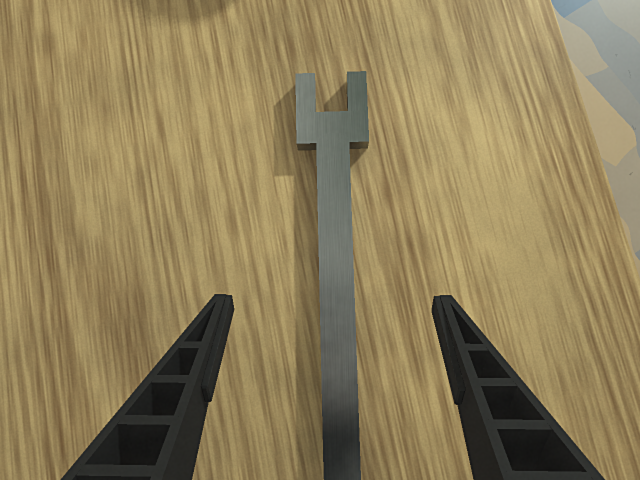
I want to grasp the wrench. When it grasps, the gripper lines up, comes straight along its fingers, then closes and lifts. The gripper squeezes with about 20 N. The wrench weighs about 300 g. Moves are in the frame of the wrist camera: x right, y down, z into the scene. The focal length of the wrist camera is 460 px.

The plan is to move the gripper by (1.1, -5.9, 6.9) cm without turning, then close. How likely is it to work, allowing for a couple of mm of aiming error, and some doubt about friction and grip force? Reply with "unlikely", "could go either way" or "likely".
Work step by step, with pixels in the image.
Open fingertips: (281, 167) and (421, 166)
Their height above the table: 1.2 cm
Way in: clear.
The fingers overlap it by 0.1 cm from their tips.
They meet a corner or a slope.
That's too steep for friction to hold.
Answer: unlikely
